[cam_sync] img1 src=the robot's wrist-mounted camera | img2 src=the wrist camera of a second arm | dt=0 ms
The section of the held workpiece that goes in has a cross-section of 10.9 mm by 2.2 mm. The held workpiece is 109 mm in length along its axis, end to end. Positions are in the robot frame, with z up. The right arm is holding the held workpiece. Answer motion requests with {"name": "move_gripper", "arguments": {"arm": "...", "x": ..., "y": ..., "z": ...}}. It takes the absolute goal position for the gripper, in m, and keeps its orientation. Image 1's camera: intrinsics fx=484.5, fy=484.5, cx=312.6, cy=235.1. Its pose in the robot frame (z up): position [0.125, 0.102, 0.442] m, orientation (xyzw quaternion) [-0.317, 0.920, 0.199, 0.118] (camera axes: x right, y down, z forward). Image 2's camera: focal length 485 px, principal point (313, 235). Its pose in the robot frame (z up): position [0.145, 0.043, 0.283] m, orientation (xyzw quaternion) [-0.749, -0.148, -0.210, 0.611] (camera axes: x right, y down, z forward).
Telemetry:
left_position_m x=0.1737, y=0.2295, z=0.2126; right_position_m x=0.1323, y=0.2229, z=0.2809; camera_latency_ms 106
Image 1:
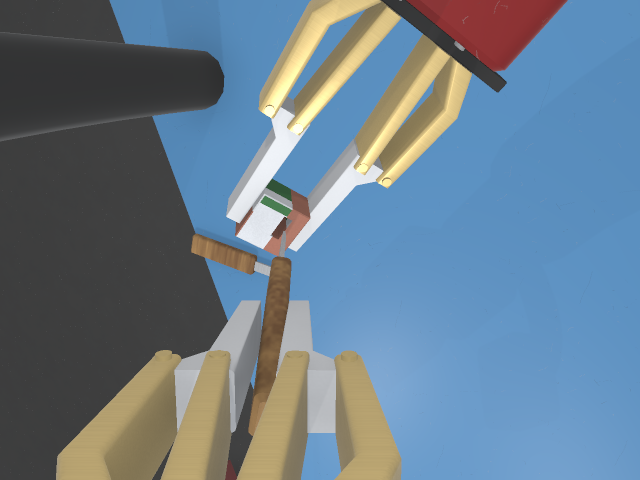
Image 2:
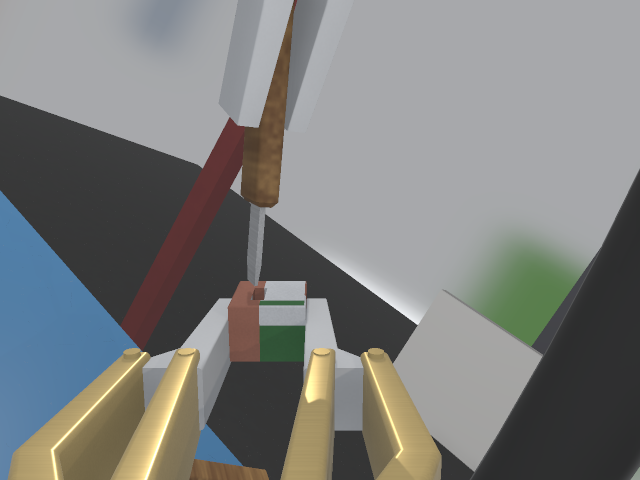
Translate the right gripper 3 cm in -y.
{"name": "move_gripper", "arguments": {"arm": "right", "x": 0.1323, "y": 0.1929, "z": 0.2809}}
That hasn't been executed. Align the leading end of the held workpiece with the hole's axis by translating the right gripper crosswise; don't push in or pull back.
{"name": "move_gripper", "arguments": {"arm": "right", "x": 0.1347, "y": 0.2200, "z": 0.2822}}
